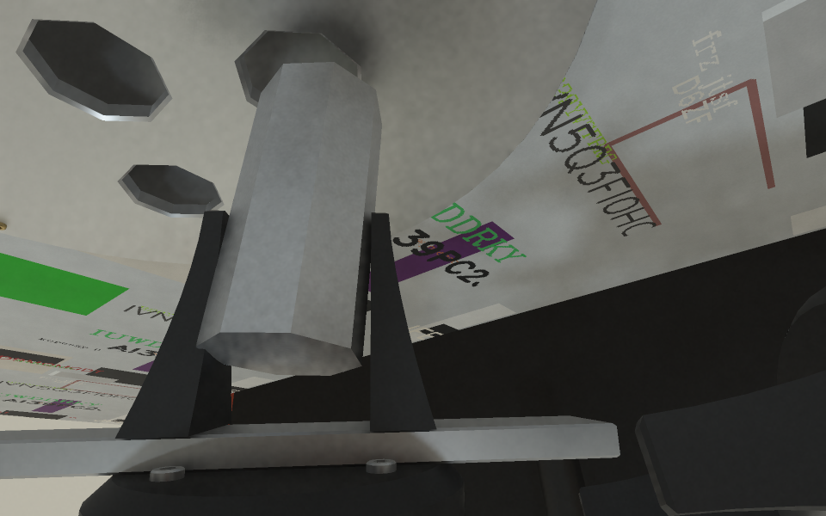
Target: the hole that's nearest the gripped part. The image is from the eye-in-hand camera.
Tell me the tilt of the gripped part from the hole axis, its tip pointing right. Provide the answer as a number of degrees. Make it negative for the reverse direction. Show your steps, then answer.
Tip at [323, 109]
50 mm back along its center line: [293, 289]
If it were straight, that would be at [310, 290]
The difference has a component of 17.0 px left
At about 5.02 px/mm, that's 17.0 / 5.02 = 3.4 mm
Its back end leans asin(3.4 / 50) = 4° that way, so its tip points right
=> +4
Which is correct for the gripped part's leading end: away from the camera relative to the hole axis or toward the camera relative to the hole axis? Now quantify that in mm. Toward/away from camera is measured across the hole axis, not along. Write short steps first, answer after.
Tip at [323, 109], hole at [301, 84]
Gap along the axis ≈ 9.8 mm
Pushed straight in, it lands at [325, 82]
Its miss has a component of 6.0 px toward the camera
Scale that way ≈ 2.95 px/mm
Offset = 6.0 / 2.95 = 2.0 mm
=> Toward, 2.0 mm
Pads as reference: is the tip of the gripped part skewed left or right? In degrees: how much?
Right, 4°
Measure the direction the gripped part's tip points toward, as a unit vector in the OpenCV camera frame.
[0.03, -0.88, 0.47]
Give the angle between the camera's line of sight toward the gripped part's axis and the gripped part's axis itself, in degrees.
46°
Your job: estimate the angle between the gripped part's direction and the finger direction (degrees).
13°
